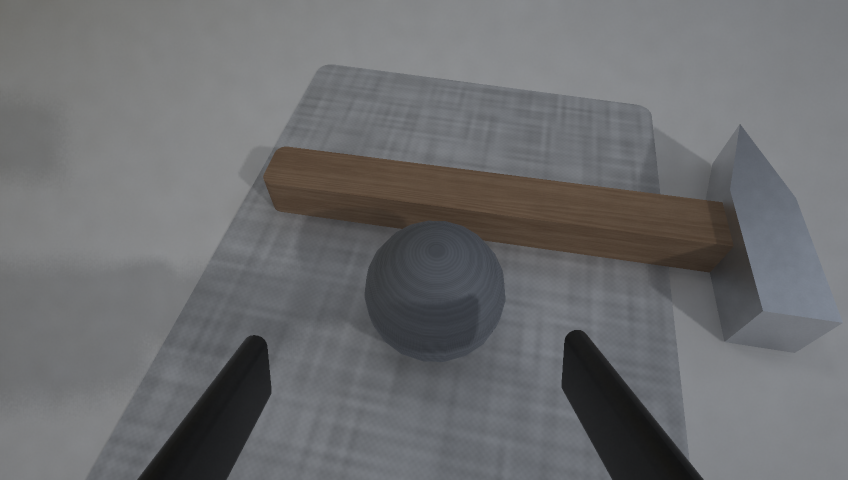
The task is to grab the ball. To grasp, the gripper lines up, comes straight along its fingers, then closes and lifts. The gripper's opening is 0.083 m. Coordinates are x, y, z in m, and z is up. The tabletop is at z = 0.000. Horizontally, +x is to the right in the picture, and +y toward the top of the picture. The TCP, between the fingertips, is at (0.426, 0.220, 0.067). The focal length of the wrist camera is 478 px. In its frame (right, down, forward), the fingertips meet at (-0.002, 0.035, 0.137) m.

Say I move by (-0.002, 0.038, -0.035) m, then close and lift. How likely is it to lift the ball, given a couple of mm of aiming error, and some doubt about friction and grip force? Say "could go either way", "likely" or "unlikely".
could go either way
